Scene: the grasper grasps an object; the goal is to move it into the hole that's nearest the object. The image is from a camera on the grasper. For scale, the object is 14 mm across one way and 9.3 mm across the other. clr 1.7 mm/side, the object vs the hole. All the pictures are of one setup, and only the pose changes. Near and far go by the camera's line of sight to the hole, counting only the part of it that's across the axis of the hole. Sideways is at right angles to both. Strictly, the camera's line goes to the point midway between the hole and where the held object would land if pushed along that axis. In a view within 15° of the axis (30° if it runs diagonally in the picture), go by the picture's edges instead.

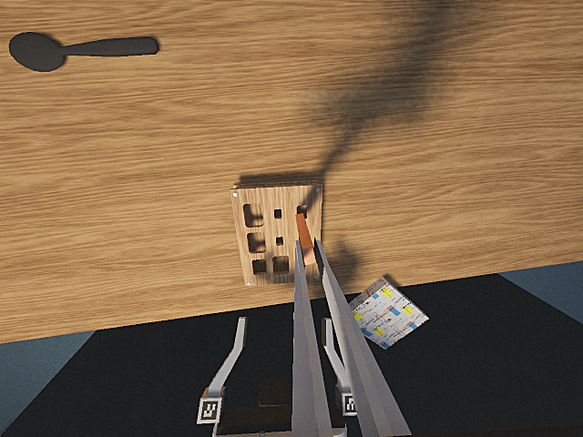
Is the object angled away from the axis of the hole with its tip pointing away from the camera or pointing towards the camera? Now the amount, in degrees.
5 degrees away
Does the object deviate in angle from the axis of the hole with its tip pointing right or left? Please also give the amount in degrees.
2 degrees right
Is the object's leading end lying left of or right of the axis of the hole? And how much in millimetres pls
4.5 mm left
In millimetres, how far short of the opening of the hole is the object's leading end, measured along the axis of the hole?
Hard to tell at this size: probably 0 to 23 mm. A closer look would help.

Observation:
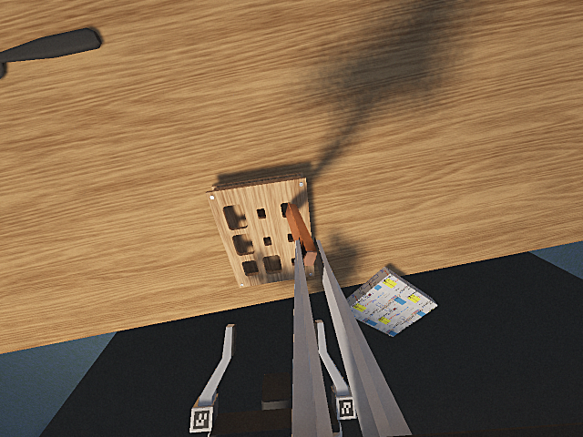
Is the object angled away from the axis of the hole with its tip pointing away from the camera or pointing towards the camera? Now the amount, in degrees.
4 degrees towards
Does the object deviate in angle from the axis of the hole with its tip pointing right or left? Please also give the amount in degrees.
5 degrees left
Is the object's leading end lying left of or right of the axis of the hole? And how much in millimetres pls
3.8 mm right
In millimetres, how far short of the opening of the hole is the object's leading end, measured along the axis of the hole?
Hard to tell at this size: probably 0 to 8 mm. A closer look would help.

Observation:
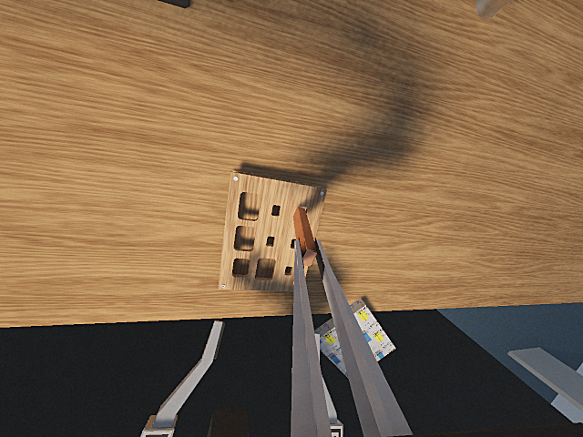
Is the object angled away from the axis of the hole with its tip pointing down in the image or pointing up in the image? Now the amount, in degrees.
8 degrees up
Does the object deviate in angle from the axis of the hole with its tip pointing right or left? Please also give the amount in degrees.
8 degrees right
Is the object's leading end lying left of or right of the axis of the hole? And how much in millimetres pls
2.9 mm left
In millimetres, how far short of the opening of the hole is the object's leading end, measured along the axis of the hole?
Hard to tell at this size: probably 0 to 9 mm. A closer look would help.

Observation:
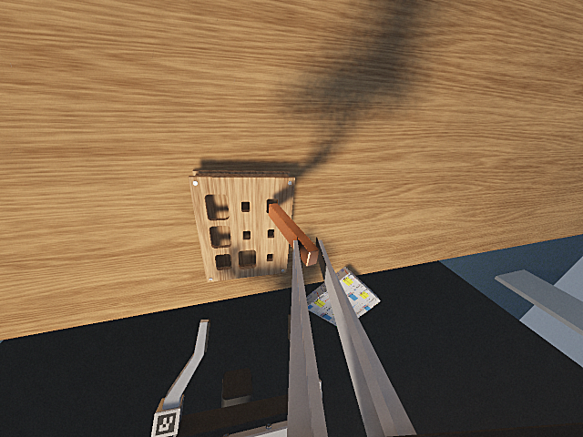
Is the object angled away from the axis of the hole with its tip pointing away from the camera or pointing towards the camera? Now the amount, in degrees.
7 degrees towards
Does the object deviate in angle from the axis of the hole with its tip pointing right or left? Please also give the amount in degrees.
11 degrees left
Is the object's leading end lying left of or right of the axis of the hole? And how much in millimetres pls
0.6 mm left
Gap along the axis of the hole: 11.0 mm

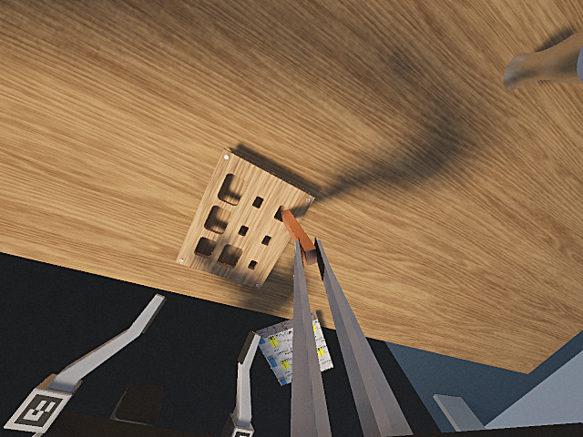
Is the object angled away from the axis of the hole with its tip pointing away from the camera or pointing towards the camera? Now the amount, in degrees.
4 degrees towards
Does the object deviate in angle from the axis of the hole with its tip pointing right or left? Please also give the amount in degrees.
5 degrees left
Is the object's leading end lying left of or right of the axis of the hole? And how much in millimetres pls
3.4 mm right
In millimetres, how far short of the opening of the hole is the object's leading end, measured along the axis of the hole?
Hard to tell at this size: probably 0 to 8 mm. A closer look would help.

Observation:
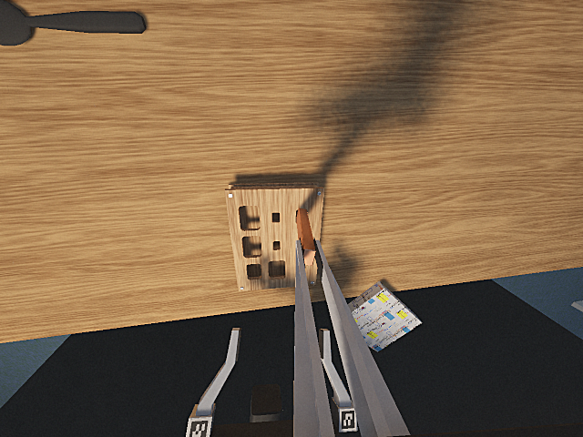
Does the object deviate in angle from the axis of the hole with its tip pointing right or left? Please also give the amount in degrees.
6 degrees right
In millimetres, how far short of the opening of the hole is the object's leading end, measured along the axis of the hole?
Hard to tell at this size: probably 0 to 8 mm. A closer look would help.

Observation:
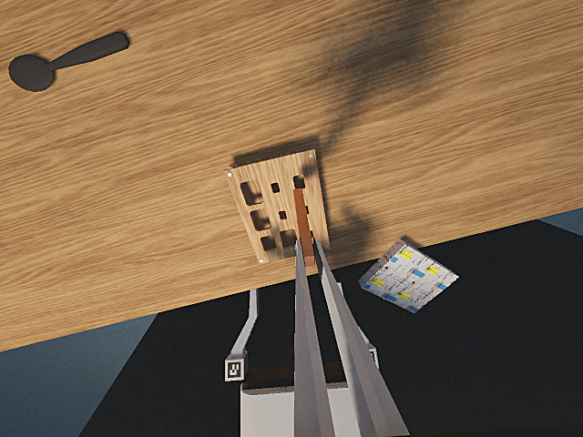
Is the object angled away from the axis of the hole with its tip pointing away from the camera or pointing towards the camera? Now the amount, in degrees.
20 degrees towards
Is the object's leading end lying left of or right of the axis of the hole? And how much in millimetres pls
4.7 mm left
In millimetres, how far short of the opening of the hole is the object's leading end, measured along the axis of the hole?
Hard to tell at this size: probably 13 to 37 mm. A closer look would help.

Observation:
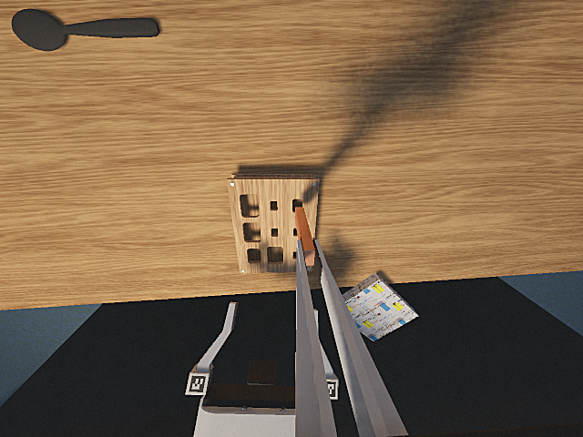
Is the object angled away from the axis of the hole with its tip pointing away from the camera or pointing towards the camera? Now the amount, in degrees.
0 degrees
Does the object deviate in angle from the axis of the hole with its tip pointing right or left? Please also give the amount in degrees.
0 degrees
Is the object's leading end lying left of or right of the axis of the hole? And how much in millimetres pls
0.0 mm
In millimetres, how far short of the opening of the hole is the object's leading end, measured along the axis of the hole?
Hard to tell at this size: probably 4 to 28 mm. A closer look would help.
